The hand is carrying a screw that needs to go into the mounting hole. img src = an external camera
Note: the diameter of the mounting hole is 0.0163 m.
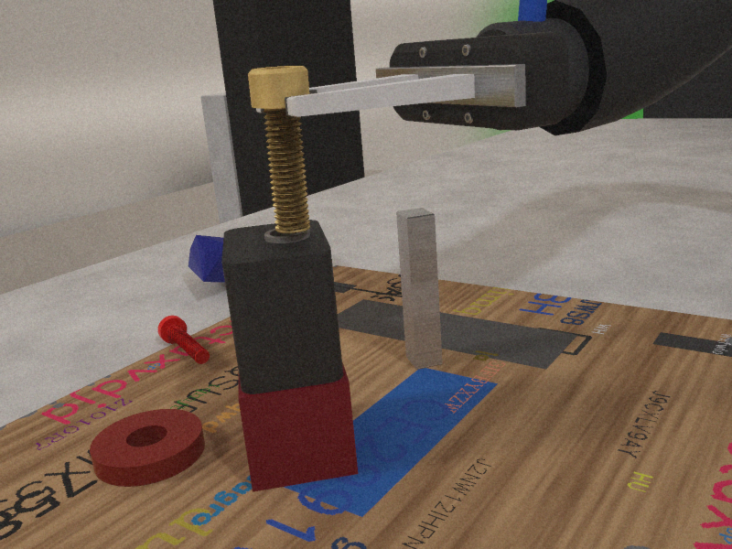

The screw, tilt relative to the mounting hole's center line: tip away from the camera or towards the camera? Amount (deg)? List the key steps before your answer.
If it were straight, the screw would be seen about 76° from end-on
It's seen about 75° from end-on
Its back end leans 76 - 75 = 1° towards the camera, so its tip points away from the camera
Answer: 1° away

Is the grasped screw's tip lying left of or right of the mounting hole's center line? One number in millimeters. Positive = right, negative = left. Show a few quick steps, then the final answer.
Tip at [293, 229], mounting hole at [287, 231]
Gap along the axis ≈ 2.7 mm
Pushed straight in, it lands at [293, 234]
Its miss has a component of 6.2 px right
Scale that way ≈ 2.21 px/mm
Offset = 6.2 / 2.21 = 2.8 mm
Answer: 2.8

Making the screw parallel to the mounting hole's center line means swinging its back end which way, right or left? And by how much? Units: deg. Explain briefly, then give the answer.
Tip at [293, 229]
50 mm back along its center line: [282, 115]
If it were straight, that would be at [279, 115]
The difference has a component of 2.2 px right
At about 2.36 px/mm, that's 2.2 / 2.36 = 0.9 mm
Its back end leans asin(0.9 / 50) = 1° that way, so its tip points left
Answer: 1° left

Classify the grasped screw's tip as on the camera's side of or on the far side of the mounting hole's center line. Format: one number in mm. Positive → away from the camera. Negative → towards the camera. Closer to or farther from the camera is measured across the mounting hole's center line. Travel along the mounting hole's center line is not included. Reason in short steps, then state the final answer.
Tip at [293, 229], mounting hole at [287, 231]
Gap along the axis ≈ 2.7 mm
Pushed straight in, it lands at [293, 234]
Its miss has a component of 3.7 px towards the camera
Scale that way ≈ 0.54 px/mm
Offset = 3.7 / 0.54 = 6.9 mm
Answer: -6.9
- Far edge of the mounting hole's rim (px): [286, 227]
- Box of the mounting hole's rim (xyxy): [269, 227, 304, 236]
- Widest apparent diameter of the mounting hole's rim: 36 px
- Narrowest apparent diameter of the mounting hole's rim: 9 px
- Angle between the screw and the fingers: 90°
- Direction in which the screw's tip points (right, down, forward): [0.06, 0.94, 0.33]
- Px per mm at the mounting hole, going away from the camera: 0.5
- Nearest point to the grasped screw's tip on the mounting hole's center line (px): [286, 226]
